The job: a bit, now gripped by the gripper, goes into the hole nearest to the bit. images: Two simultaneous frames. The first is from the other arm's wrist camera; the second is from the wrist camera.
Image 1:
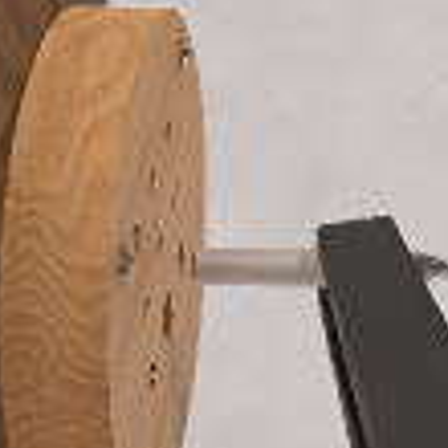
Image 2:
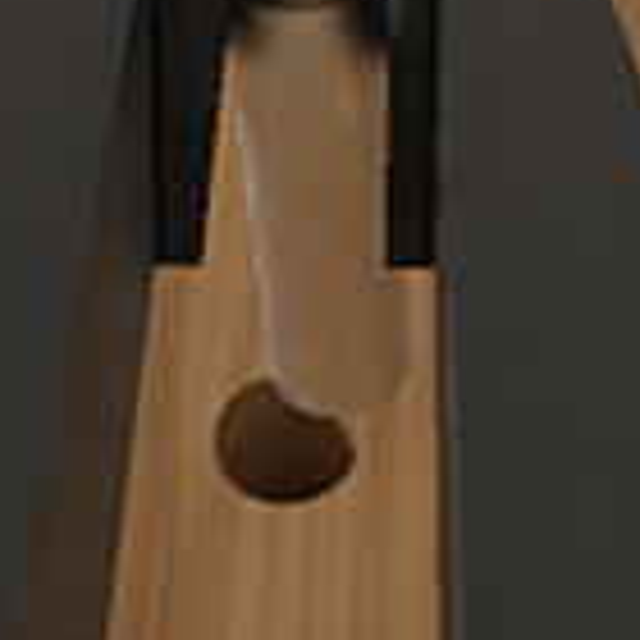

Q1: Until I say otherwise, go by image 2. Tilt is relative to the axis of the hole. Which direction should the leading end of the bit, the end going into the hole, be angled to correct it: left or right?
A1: left
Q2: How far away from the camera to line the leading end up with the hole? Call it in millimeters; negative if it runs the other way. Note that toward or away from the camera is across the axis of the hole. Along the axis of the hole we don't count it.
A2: 0
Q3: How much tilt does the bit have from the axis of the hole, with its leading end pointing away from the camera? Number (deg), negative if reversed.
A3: 0
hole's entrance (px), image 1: [160, 253]
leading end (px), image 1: [194, 266]
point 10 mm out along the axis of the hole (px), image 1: [212, 256]
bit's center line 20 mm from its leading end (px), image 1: [299, 267]
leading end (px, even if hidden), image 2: [341, 362]
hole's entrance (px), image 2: [287, 438]
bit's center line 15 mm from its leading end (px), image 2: [322, 168]
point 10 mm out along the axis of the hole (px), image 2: [285, 317]
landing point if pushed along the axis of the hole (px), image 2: [340, 439]
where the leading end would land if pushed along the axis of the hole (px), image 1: [161, 264]
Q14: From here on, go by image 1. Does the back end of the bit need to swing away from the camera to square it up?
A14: Yes
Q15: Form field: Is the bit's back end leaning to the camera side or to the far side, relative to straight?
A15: The back end leans 3° to the camera side.
